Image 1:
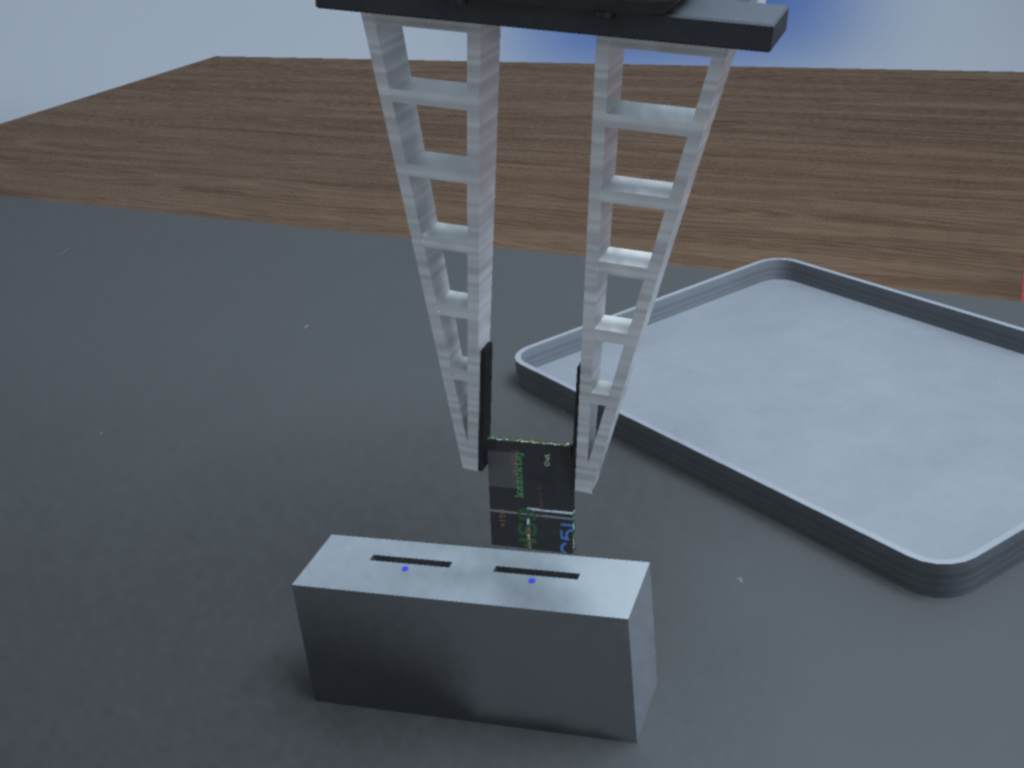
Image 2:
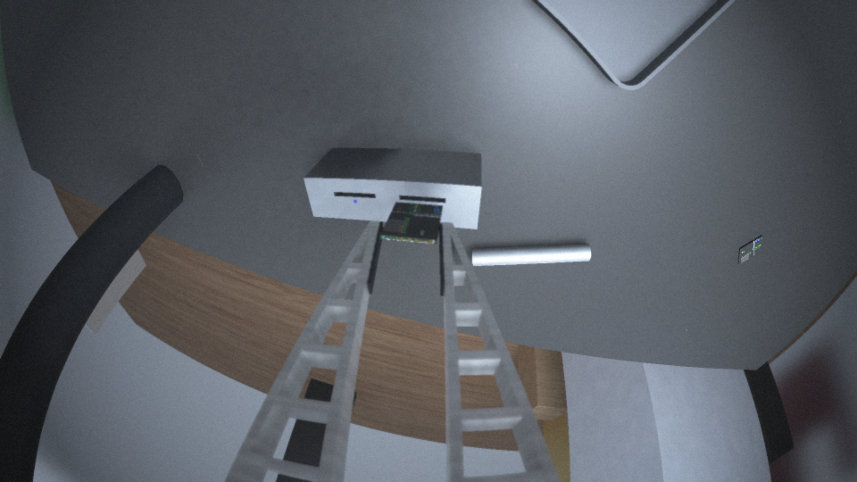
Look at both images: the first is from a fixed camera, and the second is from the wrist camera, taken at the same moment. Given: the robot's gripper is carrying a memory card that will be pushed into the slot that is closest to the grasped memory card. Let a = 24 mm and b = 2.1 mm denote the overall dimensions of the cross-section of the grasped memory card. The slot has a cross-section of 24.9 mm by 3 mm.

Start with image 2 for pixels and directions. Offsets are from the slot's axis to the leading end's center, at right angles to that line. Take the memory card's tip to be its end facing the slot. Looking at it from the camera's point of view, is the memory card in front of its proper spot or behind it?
front
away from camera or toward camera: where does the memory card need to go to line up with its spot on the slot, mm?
away from camera, 0.8 mm
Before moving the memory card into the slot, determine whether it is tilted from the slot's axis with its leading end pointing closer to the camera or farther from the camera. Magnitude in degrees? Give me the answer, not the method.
Farther, 7.1°
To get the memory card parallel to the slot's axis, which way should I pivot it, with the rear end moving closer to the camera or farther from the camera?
Farther
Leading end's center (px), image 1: x=533, y=547
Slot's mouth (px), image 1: x=536, y=572
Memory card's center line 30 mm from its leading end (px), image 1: x=529, y=447
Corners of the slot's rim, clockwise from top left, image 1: x=496, y=565, x=580, y=573, x=577, y=579, x=492, y=571
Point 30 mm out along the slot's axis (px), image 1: x=526, y=479
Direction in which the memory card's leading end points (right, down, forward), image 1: [0.04, 0.95, 0.32]
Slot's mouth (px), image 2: x=422, y=198
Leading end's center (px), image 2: x=419, y=205
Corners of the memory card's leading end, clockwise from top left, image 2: x=395, y=201, x=442, y=205, x=442, y=209, x=395, y=205
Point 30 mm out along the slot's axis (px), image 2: x=411, y=234
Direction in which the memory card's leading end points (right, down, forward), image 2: [0.12, -0.55, 0.83]
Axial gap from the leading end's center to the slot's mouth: 7.5 mm
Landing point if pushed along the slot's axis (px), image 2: x=421, y=197
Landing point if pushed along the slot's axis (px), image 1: x=535, y=570
